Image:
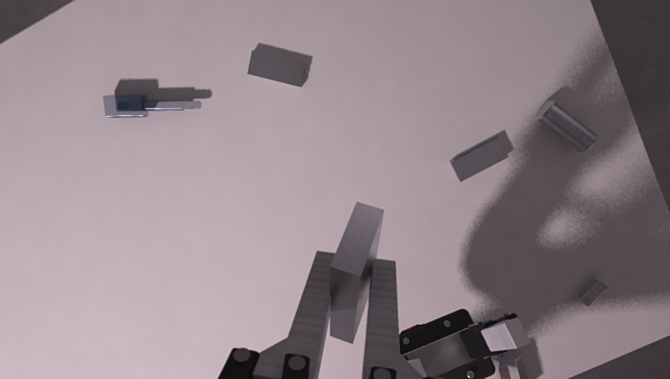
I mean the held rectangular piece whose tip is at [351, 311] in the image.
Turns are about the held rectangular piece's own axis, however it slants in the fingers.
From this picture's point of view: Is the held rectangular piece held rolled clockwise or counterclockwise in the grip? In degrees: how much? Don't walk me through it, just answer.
12° clockwise
